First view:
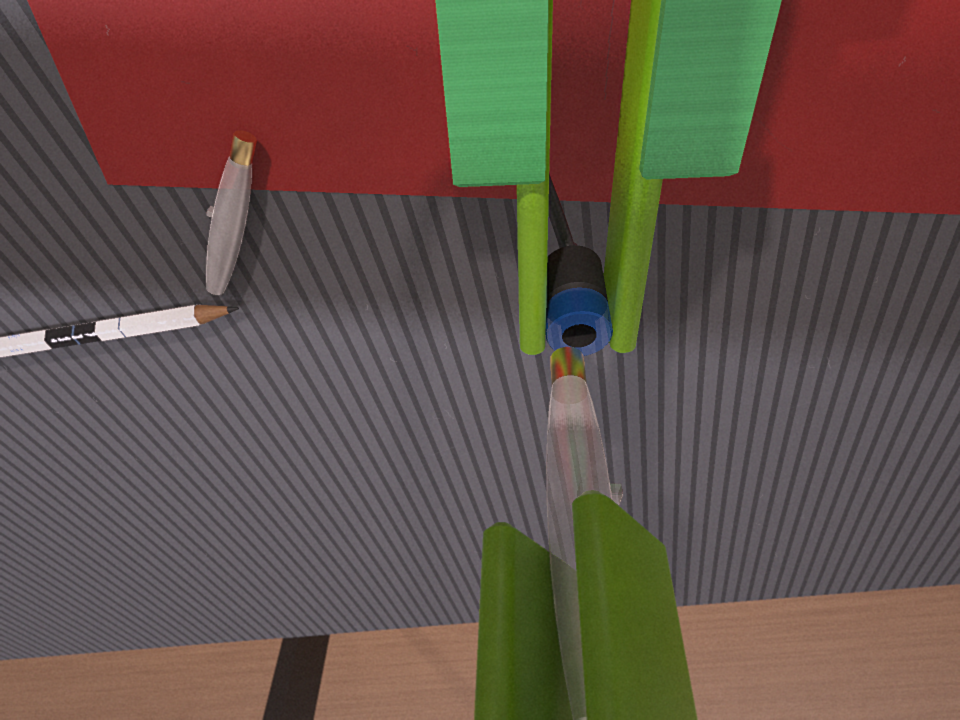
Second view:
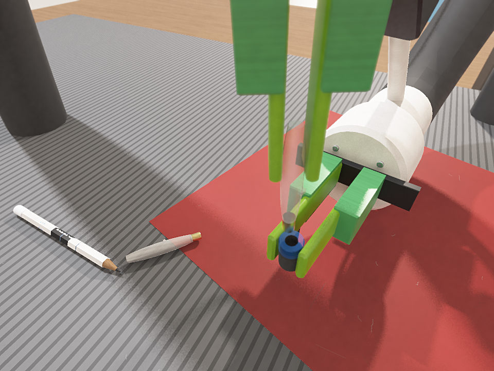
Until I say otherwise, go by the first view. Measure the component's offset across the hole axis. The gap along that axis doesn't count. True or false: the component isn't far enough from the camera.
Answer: True
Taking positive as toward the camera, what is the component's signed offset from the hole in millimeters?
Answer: +1.9 mm
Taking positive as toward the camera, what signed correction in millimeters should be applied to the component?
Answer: -1.9 mm
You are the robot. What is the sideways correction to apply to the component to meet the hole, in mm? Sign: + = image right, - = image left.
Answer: +3.1 mm
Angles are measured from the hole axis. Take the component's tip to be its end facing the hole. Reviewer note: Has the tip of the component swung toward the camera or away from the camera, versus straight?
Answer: The tip has swung 3° away from the camera.
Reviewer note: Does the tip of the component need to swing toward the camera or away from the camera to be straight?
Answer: The tip needs to swing 3° toward the camera.
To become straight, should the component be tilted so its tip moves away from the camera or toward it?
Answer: It should be tilted so its tip moves toward the camera.
